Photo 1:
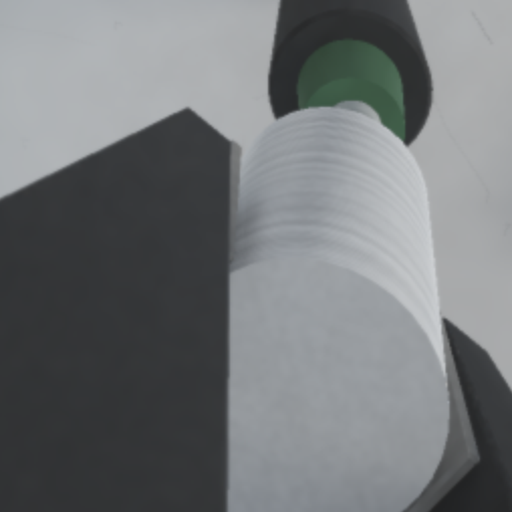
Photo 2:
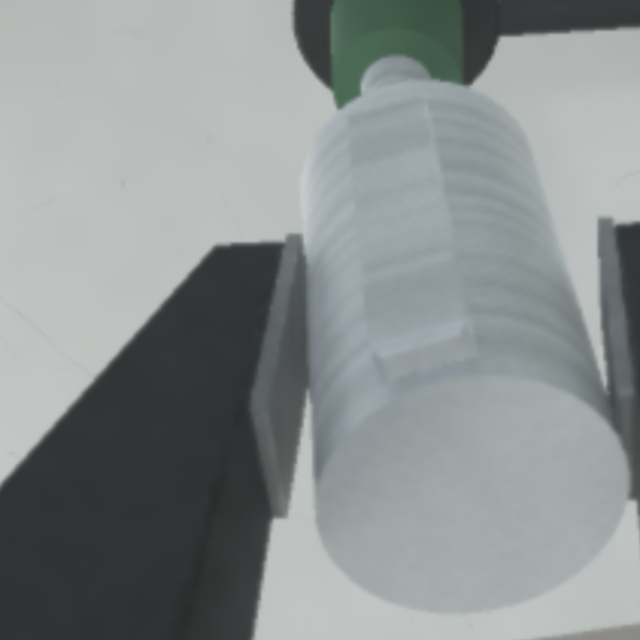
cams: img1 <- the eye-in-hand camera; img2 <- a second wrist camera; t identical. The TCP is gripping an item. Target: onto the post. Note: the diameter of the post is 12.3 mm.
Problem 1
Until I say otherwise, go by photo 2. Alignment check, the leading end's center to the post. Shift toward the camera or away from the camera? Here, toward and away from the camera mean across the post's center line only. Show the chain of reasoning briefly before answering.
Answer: Photo 2: leading end at (420, 184), post at (397, 138)
Photo 1: leading end at (329, 201), post at (355, 158)
Let g be the gap along the axis, d the offset away from photo 2's camera, and s the offset to the right in photo 2
s ≈ 1.7 mm
In photo 2 it looks 3.4 mm out along the axis: 0.48 g + 0.87 d - 0.01 s = 3.4
In photo 1 it looks 3.6 mm out along the axis: 0.35 g - 0.61 d - 0.71 s = 3.6
Solving: g = 10.5 mm, d = -1.9 mm
=> away

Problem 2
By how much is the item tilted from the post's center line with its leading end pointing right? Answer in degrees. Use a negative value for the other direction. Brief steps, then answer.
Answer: Leading end at (420, 184)
30 mm back along its center line: (465, 449)
If it were straight, that would be at (426, 452)
The difference has a component of 38.6 px right
At about 17.48 px/mm, that's 38.6 / 17.48 = 2.2 mm
Its rear end leans asin(2.2 / 30) = 4° that way, so its leading end points left
=> -4
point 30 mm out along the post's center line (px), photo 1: (366, 308)
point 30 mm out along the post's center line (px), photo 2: (397, 367)
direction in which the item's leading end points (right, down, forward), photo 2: [-0.15, -0.54, 0.83]
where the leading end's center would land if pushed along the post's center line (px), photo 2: (418, 116)
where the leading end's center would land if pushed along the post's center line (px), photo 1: (328, 158)
